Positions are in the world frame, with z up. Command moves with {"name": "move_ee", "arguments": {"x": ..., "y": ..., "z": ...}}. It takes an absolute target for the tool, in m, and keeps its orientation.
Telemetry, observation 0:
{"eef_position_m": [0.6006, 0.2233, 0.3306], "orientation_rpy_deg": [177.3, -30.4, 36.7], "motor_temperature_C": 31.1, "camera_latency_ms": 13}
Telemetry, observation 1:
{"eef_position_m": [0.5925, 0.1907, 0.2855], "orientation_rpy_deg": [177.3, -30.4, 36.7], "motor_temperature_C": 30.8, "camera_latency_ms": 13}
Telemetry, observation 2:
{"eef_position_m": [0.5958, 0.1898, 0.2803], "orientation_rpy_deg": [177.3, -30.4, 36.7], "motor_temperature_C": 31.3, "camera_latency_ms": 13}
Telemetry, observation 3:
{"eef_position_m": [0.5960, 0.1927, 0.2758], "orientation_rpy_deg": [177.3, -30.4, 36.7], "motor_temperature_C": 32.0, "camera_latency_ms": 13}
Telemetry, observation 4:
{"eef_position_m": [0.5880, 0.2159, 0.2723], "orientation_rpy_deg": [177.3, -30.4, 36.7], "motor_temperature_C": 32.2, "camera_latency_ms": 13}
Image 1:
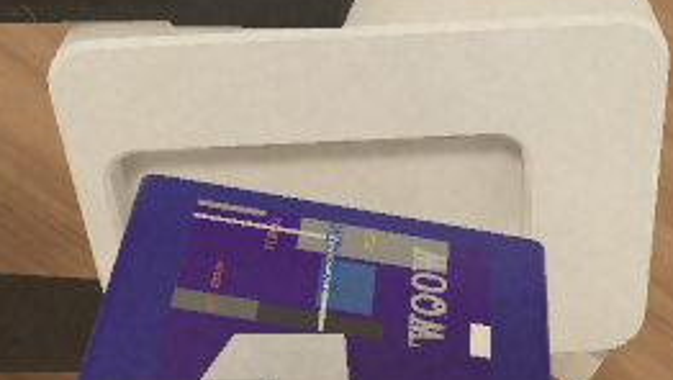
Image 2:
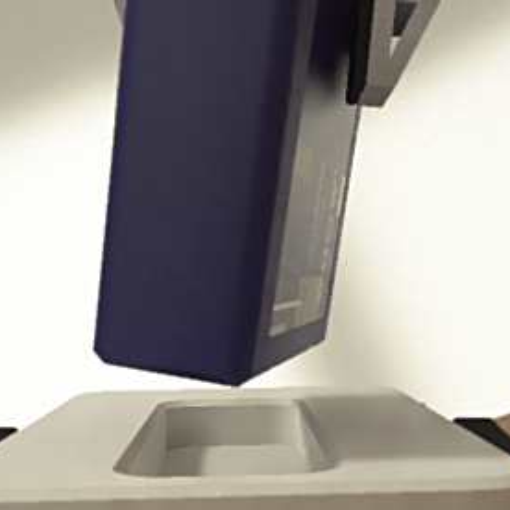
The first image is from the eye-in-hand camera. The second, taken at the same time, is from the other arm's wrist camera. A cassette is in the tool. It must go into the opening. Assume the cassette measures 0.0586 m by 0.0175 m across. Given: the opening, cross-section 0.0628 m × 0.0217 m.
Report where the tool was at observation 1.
[0.5925, 0.1907, 0.2855]
